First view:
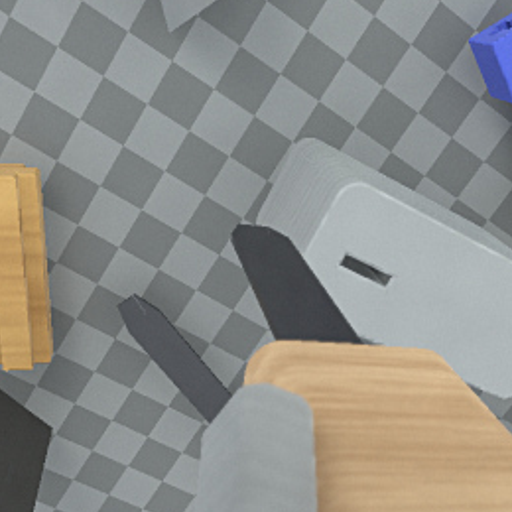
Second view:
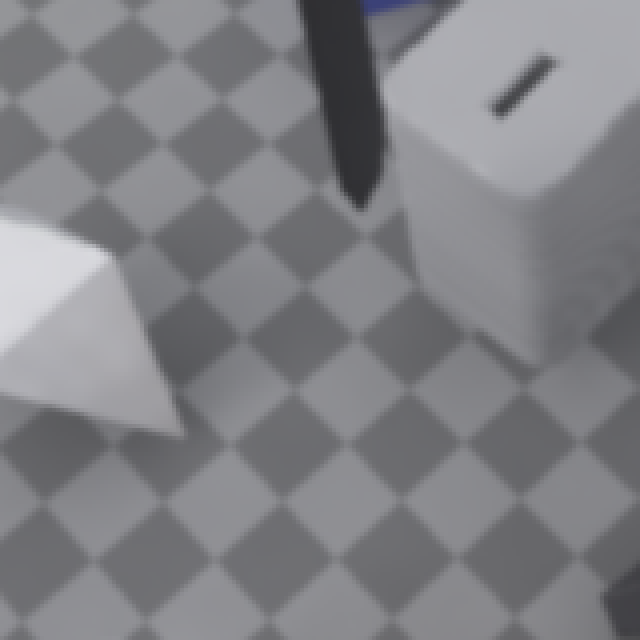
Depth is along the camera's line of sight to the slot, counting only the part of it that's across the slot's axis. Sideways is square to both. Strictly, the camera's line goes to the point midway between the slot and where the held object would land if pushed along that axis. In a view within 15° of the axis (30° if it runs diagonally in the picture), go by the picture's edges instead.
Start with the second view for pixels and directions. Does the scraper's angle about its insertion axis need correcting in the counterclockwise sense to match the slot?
No.
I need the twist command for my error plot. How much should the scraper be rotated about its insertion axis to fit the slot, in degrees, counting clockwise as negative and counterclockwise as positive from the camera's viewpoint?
-20°
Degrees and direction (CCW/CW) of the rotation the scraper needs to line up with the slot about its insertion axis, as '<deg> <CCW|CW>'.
20 CW
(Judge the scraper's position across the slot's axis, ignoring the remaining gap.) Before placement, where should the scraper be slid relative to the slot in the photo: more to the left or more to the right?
It should be slid more to the right.
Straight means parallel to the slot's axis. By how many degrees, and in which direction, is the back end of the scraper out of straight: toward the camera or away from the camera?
2°, away from the camera
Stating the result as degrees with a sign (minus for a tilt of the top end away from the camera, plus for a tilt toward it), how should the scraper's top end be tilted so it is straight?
+2°
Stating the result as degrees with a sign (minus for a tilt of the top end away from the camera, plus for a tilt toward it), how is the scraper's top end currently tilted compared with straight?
-2°
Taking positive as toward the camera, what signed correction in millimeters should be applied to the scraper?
-19 mm
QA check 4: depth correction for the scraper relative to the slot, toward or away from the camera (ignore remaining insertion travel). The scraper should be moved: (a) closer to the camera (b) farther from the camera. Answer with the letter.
b
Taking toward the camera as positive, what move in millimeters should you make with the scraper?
-19 mm
